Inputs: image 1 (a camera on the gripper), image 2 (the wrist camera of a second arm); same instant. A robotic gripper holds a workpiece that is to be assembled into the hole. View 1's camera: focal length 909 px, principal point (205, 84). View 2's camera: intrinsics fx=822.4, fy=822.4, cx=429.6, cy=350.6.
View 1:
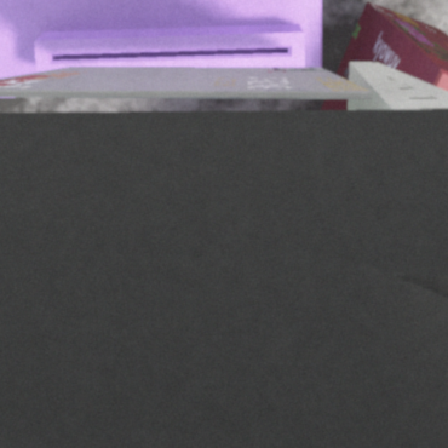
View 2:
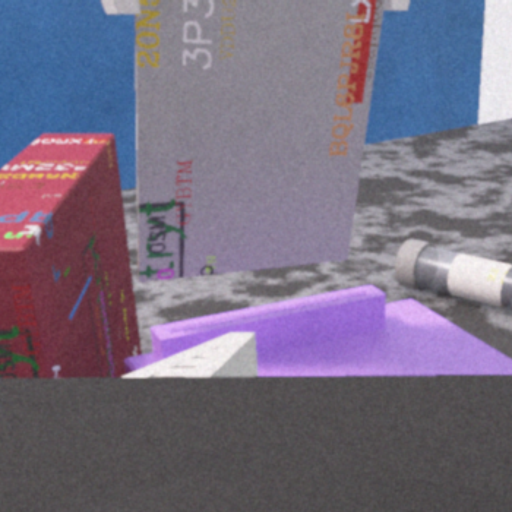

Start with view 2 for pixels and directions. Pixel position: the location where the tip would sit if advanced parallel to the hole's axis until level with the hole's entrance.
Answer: (252, 313)
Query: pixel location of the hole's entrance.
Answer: (275, 310)
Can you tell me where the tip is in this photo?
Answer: (249, 270)
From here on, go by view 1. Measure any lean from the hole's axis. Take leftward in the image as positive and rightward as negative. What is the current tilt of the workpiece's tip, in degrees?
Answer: -3°
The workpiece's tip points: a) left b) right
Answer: b
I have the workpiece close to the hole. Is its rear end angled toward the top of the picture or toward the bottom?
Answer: Top
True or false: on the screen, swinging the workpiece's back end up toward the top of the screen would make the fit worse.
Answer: True
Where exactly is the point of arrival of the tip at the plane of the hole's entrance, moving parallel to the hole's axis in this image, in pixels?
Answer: (195, 57)
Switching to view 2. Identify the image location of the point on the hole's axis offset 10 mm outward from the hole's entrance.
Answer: (273, 273)
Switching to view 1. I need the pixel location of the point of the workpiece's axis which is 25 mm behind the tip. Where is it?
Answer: (186, 73)
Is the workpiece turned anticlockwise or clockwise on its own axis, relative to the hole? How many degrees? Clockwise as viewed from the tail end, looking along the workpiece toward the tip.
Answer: 2° clockwise
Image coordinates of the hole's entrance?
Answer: (169, 54)
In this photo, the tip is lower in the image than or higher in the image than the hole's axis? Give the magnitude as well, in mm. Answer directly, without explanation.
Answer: 1 mm lower
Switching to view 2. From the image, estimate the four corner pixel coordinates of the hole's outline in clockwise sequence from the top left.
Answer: (174, 328), (362, 291), (364, 293), (175, 330)
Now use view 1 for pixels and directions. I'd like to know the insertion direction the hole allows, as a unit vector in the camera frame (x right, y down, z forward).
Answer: [0.00, -0.25, 0.97]
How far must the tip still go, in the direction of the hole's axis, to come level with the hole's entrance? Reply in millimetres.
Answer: 12 mm
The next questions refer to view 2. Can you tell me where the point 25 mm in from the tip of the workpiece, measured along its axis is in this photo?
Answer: (256, 175)
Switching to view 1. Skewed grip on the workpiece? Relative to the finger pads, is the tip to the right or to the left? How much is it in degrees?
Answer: 4° right
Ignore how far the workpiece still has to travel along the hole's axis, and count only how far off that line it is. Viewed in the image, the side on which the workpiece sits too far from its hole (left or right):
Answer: Right
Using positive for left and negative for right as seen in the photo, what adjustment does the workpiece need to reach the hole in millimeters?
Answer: +6 mm
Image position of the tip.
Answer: (195, 68)
